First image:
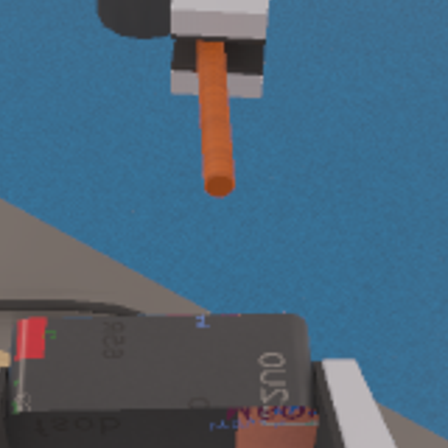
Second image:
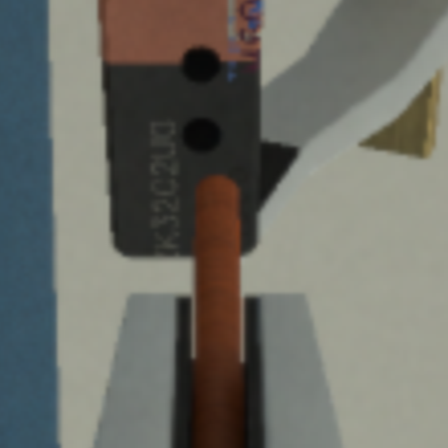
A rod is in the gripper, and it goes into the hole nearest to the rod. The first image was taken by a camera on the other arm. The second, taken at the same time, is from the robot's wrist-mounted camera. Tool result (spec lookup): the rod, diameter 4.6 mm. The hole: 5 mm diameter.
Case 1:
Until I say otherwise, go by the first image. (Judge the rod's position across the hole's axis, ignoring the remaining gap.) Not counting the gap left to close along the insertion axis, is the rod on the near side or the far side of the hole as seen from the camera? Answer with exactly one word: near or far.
near
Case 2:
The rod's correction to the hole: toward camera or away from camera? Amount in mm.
Away from camera, 2 mm.
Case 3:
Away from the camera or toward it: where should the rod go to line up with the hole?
Away from it
